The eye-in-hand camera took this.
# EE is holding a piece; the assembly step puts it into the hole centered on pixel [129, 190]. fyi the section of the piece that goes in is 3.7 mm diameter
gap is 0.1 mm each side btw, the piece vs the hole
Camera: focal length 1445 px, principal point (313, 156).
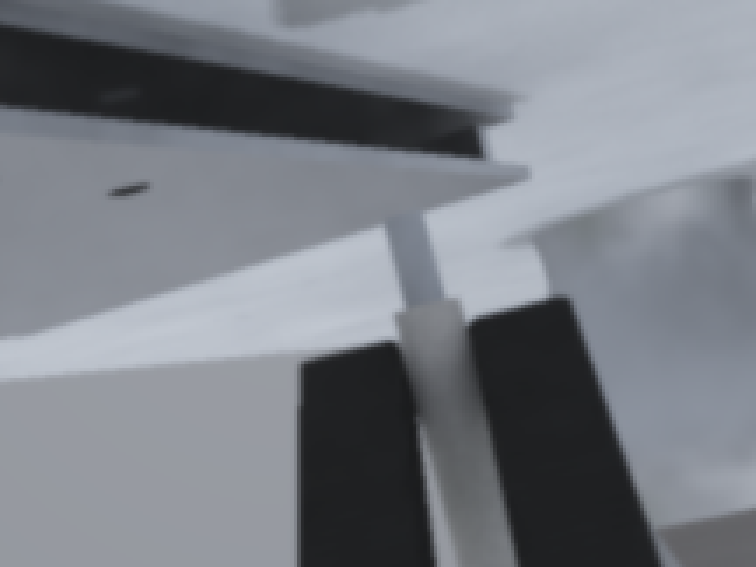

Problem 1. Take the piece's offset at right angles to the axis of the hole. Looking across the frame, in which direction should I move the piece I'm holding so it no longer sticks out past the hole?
To the left.

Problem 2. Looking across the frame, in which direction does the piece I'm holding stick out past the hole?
To the right.
